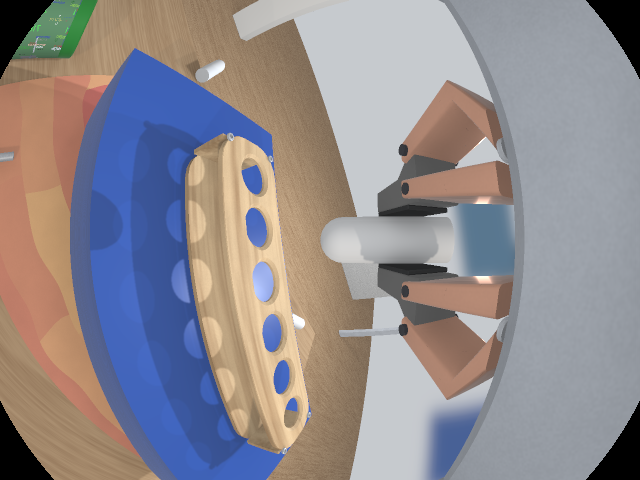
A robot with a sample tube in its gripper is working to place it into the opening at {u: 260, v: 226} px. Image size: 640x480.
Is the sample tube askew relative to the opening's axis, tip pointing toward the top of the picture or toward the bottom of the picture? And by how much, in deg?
9 degrees up
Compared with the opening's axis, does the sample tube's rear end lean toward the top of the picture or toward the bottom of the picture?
down
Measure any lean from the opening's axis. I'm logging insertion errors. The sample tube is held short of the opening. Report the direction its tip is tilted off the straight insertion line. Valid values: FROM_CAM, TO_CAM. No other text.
TO_CAM
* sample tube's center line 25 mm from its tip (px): (370, 240)
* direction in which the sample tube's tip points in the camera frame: [-0.98, 0.00, 0.22]
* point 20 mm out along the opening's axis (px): (290, 220)
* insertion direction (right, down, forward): [-0.93, 0.14, 0.34]
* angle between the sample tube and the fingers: 67 degrees
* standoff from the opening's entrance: 36 mm
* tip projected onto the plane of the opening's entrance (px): (263, 248)
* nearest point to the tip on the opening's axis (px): (317, 214)
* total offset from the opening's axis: 13 mm
